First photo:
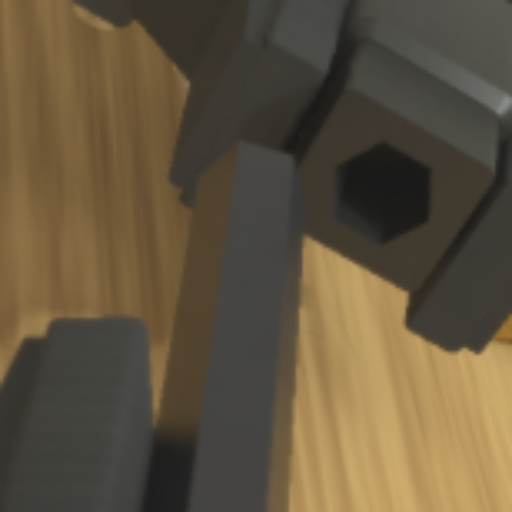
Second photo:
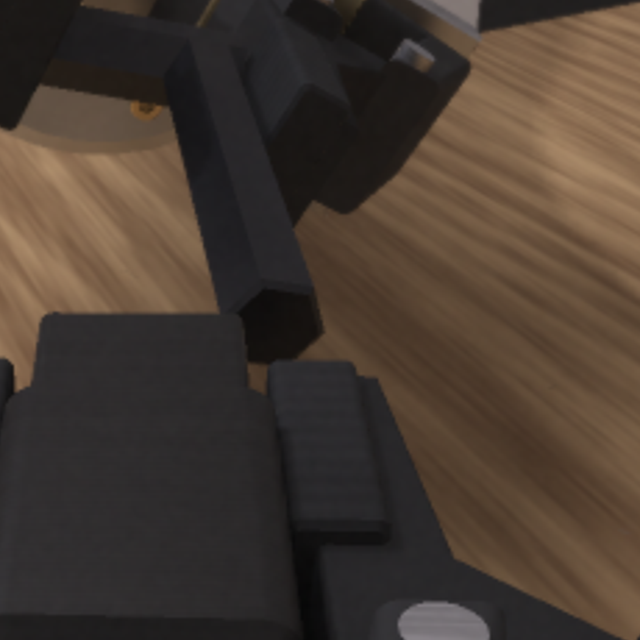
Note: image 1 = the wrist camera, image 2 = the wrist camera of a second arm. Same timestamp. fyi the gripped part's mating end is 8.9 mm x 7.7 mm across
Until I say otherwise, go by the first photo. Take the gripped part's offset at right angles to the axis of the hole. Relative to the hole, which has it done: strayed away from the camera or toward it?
toward

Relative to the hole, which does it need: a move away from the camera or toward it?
away

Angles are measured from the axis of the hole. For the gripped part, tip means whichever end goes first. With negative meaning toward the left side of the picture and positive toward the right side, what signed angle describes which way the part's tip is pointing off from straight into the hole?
-6°

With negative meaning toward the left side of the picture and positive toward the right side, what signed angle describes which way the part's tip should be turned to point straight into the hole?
+6°

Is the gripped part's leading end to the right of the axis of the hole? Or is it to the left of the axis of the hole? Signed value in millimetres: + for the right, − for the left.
-10.5

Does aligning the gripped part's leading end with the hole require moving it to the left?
no

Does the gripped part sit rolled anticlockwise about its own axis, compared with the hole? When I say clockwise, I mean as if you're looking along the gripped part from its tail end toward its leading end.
yes

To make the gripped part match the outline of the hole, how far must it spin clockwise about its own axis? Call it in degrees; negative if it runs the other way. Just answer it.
12

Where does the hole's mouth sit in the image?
[381, 194]

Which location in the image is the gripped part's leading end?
[252, 189]

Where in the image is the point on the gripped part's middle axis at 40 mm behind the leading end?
[220, 471]

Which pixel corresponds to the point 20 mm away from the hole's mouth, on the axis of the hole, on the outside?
[358, 305]

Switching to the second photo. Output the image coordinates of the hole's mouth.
[139, 394]

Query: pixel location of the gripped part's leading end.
[274, 328]

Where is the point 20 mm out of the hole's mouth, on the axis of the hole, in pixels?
[142, 277]

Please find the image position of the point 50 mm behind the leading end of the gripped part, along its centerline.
[204, 93]

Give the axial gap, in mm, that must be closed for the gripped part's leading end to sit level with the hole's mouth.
11.1 mm

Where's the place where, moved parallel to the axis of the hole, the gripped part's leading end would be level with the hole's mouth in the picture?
[283, 398]

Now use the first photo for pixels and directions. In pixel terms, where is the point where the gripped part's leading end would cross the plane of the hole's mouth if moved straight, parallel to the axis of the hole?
[272, 134]

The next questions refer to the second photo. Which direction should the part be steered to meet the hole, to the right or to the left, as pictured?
It should be steered to the left.

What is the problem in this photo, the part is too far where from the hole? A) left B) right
B
